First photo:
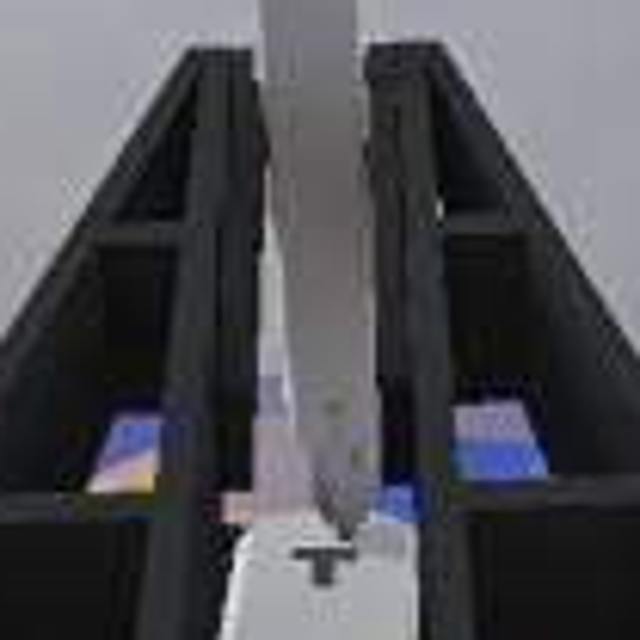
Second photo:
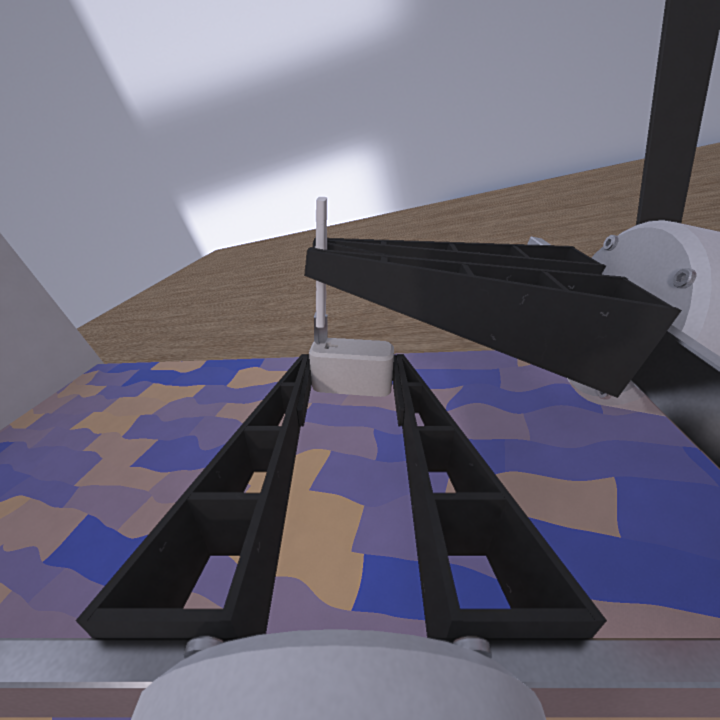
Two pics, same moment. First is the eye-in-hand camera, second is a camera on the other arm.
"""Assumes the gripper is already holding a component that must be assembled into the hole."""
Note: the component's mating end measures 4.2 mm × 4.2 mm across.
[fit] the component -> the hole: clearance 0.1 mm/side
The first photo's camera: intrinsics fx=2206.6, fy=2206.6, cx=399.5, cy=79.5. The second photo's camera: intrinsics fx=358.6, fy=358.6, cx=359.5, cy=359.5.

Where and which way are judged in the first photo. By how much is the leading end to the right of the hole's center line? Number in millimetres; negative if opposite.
1.6
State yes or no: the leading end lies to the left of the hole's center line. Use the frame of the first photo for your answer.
No
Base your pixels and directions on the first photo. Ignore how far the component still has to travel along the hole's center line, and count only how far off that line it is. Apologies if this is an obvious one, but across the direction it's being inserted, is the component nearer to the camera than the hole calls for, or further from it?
further
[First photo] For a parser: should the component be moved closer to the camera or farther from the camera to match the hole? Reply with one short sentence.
It should be moved closer to the camera.
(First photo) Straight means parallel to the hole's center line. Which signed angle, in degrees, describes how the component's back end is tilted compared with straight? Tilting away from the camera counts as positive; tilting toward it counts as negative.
-4°
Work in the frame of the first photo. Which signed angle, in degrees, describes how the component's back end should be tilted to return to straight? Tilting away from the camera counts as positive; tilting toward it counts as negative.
+4°
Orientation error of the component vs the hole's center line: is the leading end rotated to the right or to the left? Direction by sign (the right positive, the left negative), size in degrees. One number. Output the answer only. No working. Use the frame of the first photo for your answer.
2
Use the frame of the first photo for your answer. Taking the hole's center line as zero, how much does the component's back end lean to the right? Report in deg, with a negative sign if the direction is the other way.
-2
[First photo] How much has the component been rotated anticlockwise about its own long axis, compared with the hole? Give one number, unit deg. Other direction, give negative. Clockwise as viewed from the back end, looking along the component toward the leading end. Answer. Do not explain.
4
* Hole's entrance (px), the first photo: (323, 567)
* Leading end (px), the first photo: (346, 529)
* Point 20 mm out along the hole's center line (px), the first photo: (312, 293)
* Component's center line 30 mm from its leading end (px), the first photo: (315, 129)
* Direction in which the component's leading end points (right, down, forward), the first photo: [0.05, 0.89, 0.45]
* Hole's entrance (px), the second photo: (331, 345)
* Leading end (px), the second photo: (321, 342)
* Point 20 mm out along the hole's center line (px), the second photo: (328, 291)
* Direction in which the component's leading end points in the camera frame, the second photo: [-0.07, 0.82, 0.57]
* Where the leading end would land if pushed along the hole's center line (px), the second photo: (321, 343)
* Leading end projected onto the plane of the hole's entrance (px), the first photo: (346, 531)
